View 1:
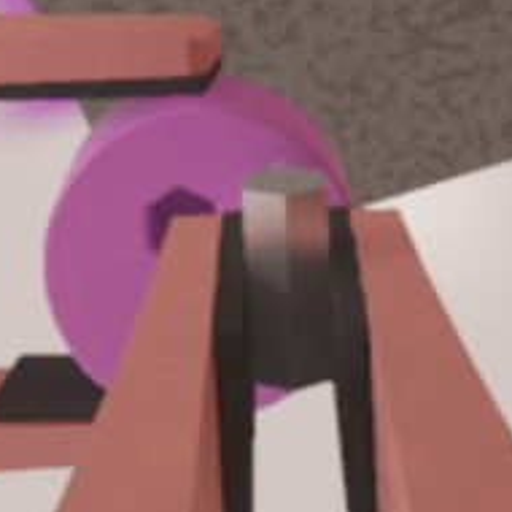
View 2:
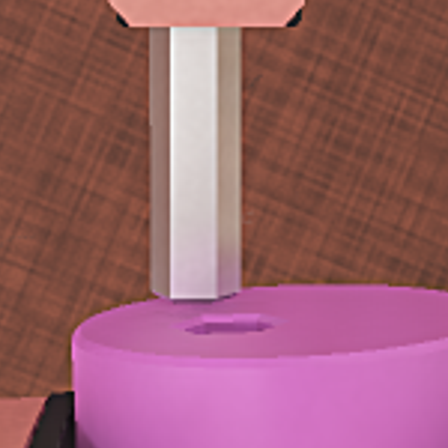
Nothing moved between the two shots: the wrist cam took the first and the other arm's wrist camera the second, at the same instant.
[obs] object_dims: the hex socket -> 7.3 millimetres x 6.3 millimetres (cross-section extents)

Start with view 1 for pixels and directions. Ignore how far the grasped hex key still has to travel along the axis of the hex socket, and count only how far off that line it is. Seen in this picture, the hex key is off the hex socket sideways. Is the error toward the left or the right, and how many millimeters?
Toward the right, 9.3 mm

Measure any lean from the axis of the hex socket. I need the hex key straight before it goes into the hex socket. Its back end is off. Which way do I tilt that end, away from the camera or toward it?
Toward the camera.

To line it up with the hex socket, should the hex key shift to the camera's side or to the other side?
the other side

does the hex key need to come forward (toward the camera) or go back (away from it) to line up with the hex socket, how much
back, 3.1 mm
